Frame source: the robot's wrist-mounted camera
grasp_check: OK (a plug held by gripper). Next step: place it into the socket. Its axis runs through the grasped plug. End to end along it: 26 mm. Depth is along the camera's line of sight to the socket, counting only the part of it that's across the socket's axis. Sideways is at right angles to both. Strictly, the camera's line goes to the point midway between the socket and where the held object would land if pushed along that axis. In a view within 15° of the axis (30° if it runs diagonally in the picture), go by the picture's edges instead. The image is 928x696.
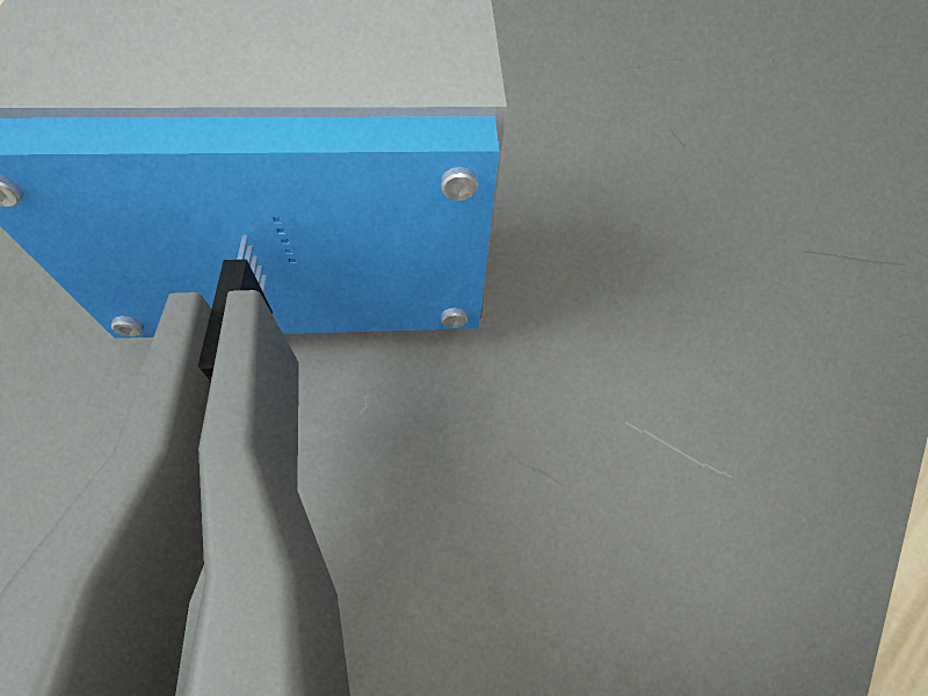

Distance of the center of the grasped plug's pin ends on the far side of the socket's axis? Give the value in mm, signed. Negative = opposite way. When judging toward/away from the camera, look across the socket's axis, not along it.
5
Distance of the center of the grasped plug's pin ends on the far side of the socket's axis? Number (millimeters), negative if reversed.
5
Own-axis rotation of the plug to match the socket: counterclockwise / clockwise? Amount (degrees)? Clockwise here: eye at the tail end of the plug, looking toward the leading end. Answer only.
clockwise, 2°
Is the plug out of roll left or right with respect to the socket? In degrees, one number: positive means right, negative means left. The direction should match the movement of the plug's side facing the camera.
-2
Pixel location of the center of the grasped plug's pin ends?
(255, 257)
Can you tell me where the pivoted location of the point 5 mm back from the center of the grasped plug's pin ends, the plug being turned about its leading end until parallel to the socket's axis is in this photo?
(251, 280)
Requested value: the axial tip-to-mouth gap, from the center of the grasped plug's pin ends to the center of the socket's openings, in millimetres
0 mm
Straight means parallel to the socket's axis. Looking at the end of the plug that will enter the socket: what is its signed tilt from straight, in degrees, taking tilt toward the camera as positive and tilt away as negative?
-2°
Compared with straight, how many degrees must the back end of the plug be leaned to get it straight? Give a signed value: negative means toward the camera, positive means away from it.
+2°
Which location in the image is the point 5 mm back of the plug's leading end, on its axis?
(251, 280)
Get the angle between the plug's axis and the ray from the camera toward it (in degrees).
50°
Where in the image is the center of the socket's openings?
(284, 241)
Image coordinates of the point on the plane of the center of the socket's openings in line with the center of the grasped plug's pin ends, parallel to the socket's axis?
(255, 255)
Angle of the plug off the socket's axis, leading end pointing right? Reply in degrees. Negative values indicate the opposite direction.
1
